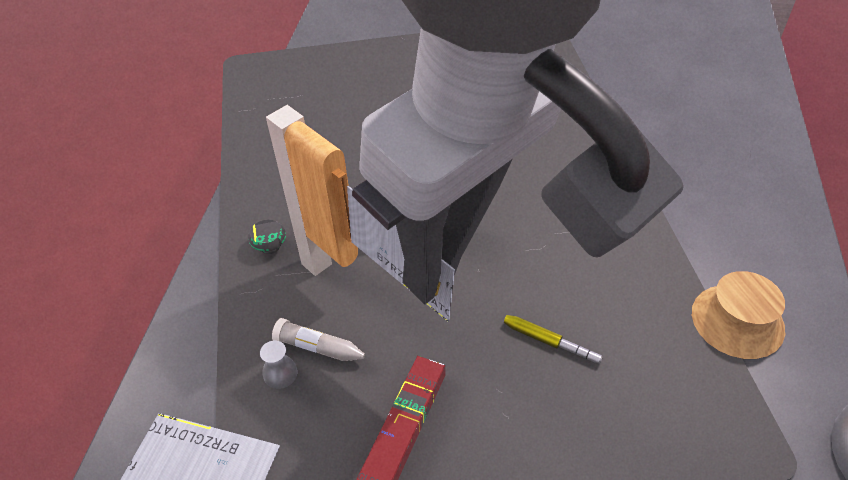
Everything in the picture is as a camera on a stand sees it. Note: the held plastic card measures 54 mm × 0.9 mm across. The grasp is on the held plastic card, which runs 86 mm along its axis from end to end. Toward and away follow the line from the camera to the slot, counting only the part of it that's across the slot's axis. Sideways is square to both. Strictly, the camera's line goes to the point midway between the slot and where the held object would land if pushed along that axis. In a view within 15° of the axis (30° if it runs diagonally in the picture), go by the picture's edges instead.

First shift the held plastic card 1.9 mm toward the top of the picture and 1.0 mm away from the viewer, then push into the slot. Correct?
Not yet. Tilt the held plastic card's rear end 5° toward the viewer, pivoting on its tip. Then make that move, and guide it straight in.
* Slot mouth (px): (347, 209)
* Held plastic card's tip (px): (349, 215)
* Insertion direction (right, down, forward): [-0.70, -0.53, 0.49]
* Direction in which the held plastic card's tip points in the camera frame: [-0.72, -0.56, 0.40]
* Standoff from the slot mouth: 4.4 mm
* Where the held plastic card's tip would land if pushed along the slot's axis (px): (345, 211)
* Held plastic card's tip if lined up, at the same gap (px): (352, 213)
